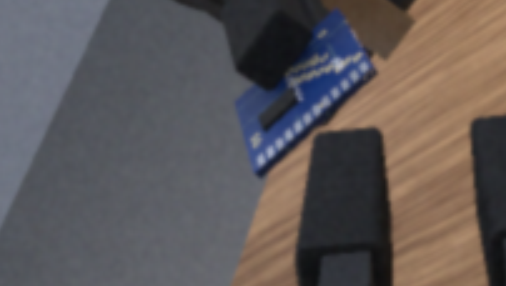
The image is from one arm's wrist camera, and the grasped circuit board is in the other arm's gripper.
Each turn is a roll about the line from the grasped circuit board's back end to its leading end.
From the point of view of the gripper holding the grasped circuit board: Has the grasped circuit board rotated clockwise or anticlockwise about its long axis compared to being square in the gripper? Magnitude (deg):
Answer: 11.4° anticlockwise
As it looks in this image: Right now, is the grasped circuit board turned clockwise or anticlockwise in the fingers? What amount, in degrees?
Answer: 11.4° clockwise
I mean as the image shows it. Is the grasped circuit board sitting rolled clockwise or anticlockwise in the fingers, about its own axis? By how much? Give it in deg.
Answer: 11.4° clockwise
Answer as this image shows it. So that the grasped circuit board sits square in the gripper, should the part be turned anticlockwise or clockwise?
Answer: Anticlockwise
